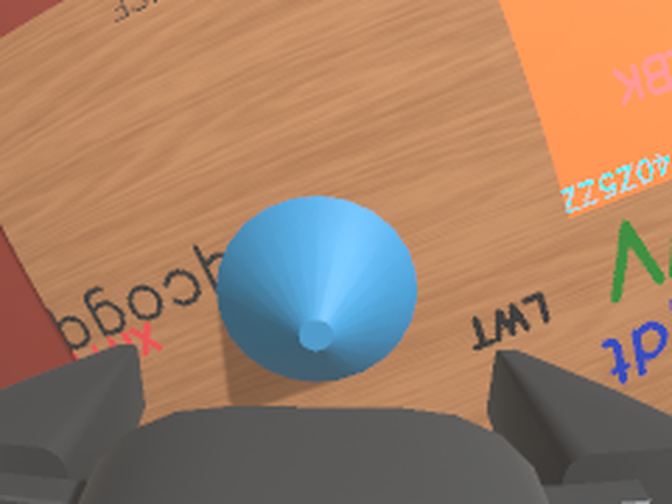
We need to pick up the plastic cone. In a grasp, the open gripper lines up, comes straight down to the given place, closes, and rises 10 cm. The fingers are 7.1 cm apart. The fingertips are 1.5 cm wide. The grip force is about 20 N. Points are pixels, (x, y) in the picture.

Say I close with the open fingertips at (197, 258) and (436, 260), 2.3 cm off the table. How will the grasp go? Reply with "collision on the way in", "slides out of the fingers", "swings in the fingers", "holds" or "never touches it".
never touches it
